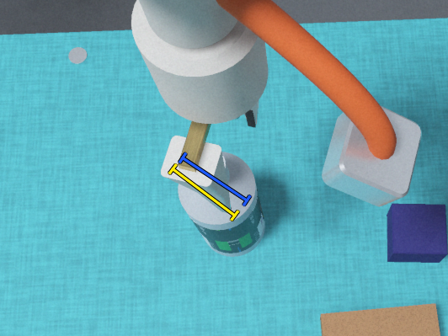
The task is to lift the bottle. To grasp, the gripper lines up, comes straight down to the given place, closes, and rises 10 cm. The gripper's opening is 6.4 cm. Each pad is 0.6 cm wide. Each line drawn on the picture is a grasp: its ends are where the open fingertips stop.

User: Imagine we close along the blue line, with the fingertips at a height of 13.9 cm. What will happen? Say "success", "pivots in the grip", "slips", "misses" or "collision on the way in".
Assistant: success
